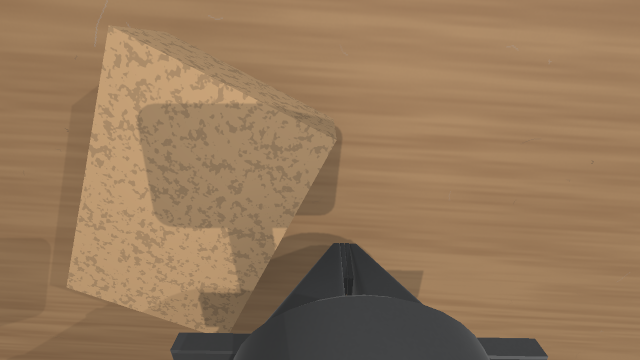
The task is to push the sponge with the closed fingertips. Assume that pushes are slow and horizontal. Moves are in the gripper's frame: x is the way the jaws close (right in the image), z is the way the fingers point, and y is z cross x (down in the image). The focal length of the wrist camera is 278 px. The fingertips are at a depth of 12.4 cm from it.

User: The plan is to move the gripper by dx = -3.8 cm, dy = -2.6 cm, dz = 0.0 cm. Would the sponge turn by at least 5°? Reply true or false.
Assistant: true

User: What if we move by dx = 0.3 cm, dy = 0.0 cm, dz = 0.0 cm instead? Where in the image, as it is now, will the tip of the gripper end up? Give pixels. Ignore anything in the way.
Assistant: [351, 251]

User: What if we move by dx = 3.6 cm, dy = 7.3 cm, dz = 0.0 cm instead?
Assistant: [403, 357]
